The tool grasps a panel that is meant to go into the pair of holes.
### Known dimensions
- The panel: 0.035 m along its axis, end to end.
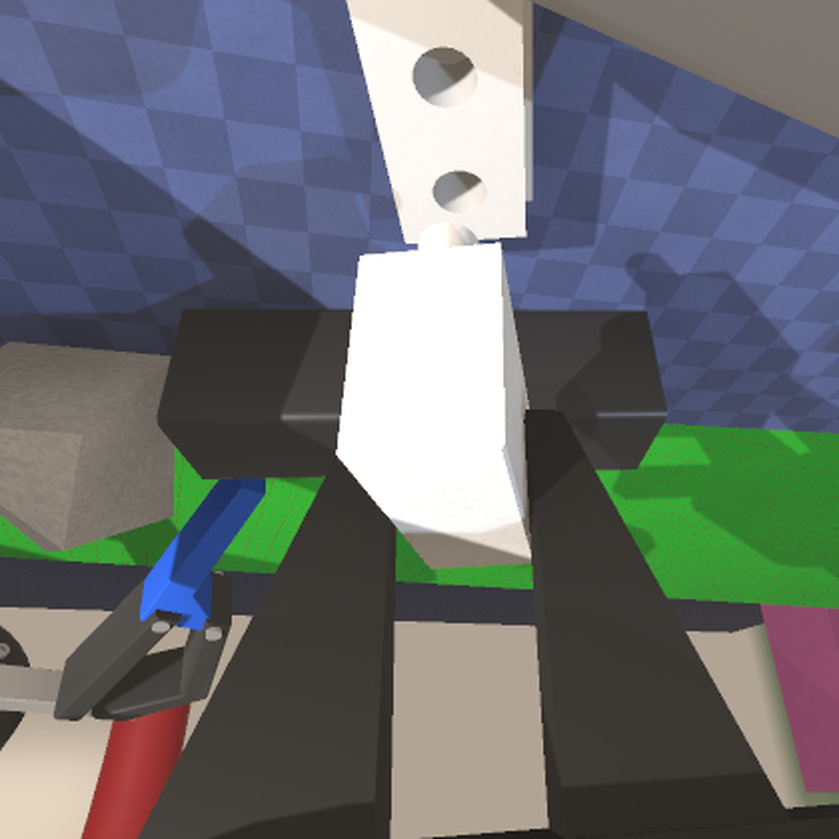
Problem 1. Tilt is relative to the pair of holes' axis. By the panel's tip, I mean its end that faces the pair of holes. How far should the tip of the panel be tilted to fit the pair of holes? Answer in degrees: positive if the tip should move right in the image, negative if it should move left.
-1.9°
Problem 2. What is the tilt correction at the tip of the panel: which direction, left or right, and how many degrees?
Left, 1.9°
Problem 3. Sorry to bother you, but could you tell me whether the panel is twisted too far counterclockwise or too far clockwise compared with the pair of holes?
Counterclockwise
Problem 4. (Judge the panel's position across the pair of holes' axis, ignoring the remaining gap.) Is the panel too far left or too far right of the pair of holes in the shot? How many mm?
Right, 1 mm
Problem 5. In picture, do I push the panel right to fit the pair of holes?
No
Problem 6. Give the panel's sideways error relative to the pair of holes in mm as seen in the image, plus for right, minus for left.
+1 mm
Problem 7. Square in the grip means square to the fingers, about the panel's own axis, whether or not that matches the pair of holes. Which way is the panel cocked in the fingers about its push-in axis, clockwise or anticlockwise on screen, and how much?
anticlockwise, 9.5°
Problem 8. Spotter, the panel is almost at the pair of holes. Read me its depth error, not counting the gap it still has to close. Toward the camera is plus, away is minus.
-9 mm
